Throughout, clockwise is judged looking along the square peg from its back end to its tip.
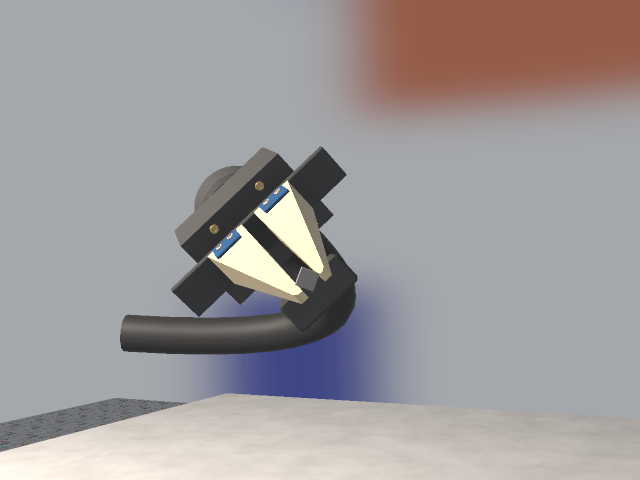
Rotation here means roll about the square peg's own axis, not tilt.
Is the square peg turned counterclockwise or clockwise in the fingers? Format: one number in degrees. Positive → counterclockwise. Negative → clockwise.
-26
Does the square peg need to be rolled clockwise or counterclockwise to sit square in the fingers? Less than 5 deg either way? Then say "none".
counterclockwise
